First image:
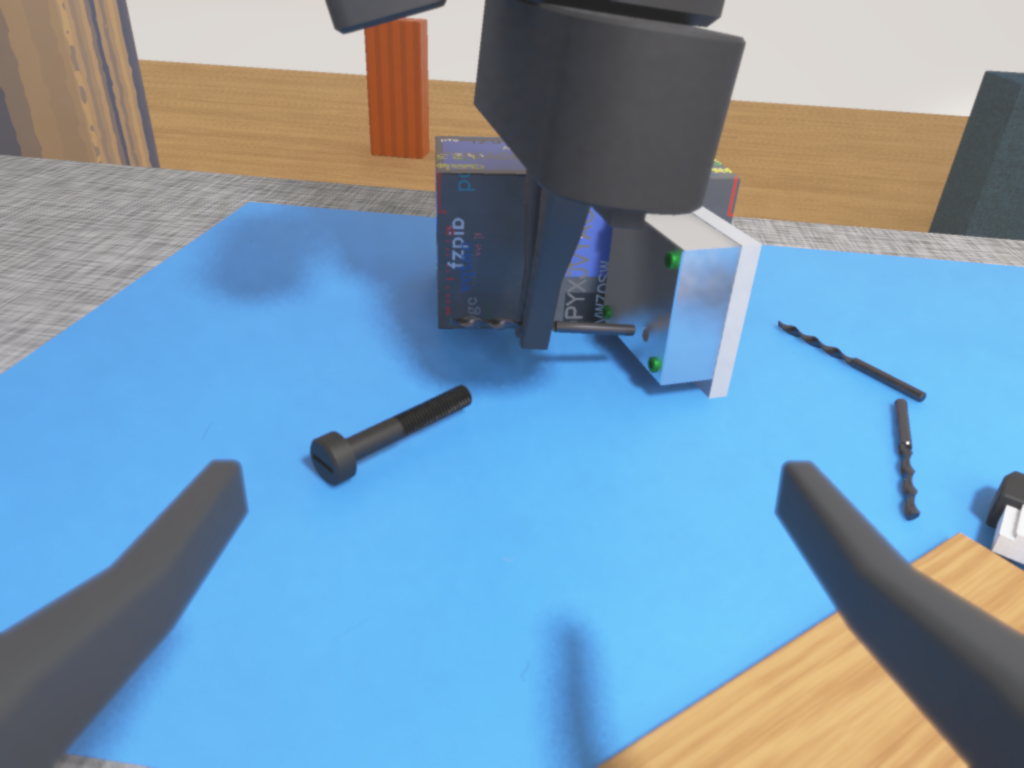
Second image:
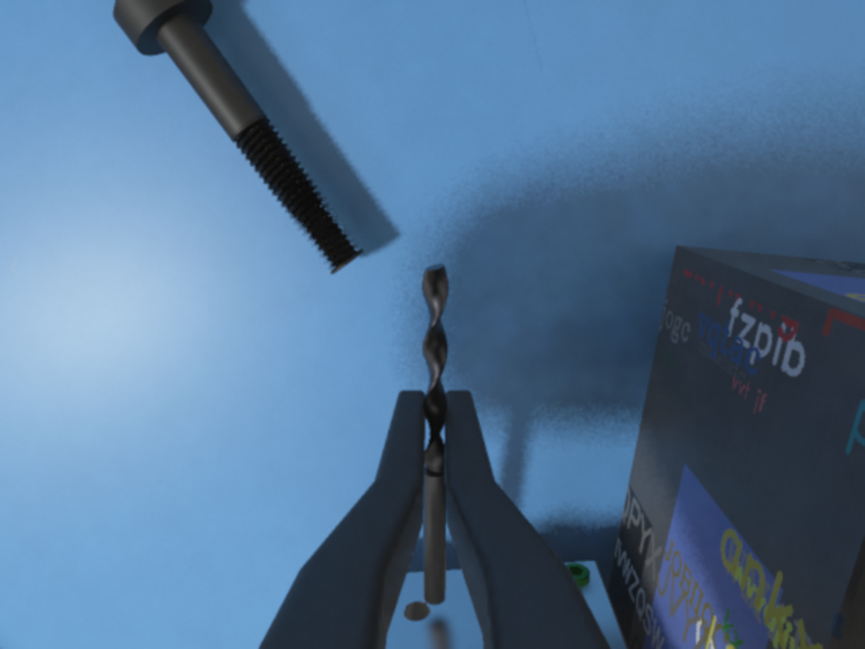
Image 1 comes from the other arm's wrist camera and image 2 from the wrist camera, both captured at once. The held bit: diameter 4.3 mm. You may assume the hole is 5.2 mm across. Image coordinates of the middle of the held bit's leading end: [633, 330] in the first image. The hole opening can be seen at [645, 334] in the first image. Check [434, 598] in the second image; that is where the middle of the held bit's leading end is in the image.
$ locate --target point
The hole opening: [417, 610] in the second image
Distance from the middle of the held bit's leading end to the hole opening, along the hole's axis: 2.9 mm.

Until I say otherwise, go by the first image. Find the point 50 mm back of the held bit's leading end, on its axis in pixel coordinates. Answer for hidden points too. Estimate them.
[501, 323]

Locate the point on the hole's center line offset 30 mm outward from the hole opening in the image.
[568, 342]

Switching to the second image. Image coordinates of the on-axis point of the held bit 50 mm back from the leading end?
[434, 369]

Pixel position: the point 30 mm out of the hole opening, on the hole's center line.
[400, 476]

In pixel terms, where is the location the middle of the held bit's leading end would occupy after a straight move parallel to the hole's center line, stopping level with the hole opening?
[436, 610]

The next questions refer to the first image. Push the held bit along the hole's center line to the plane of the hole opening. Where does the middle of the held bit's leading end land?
[640, 329]

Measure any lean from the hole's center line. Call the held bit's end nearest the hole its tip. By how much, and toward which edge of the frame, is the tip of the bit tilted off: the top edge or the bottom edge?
8° toward the bottom edge

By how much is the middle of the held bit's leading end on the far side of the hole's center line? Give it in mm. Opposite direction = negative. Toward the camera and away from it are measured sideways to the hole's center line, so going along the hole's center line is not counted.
3.2

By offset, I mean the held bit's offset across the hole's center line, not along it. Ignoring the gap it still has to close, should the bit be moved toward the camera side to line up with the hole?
Yes

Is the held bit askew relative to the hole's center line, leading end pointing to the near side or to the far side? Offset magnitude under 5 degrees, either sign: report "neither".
neither

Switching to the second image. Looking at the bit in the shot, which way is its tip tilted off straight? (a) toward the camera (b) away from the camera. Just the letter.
b

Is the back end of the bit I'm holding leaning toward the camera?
Yes.
